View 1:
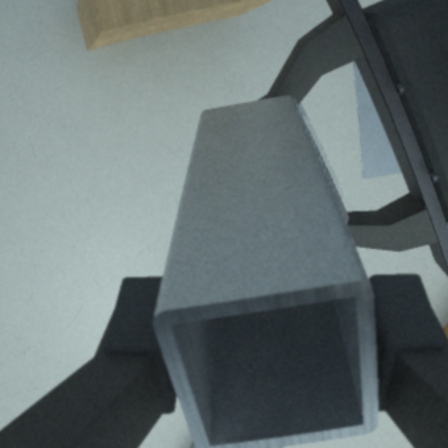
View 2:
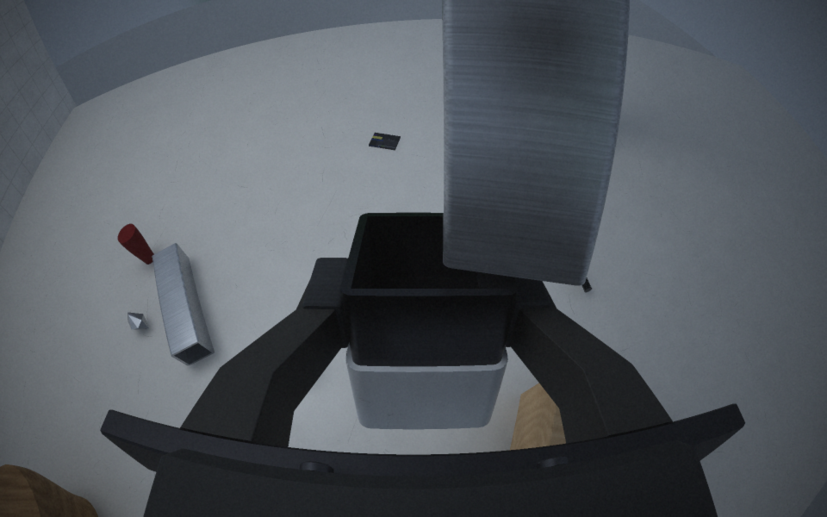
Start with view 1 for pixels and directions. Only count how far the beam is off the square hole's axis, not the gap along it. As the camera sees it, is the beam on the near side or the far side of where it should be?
the near side
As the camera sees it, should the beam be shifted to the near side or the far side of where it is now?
the far side
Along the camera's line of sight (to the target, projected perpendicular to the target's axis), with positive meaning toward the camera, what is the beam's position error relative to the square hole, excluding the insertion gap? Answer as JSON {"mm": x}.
{"mm": 19.8}
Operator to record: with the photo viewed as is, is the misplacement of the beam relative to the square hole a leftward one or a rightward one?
Leftward
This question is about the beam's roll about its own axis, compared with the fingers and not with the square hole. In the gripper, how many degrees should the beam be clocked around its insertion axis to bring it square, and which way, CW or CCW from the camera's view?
9.1° CW
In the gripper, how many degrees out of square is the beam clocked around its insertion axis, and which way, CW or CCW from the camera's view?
9.1° CCW
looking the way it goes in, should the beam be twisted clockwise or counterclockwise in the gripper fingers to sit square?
clockwise
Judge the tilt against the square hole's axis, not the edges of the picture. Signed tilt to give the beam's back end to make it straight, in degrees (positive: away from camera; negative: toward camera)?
-1.7°
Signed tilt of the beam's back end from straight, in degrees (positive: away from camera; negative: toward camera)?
+1.7°
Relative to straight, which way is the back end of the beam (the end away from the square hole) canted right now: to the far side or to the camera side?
Far side
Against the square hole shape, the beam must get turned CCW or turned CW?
CCW
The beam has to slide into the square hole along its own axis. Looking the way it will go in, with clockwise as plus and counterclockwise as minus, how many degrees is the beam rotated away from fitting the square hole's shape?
+16.7°
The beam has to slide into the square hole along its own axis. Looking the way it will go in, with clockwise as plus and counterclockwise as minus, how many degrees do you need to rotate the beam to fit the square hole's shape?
-16.7°
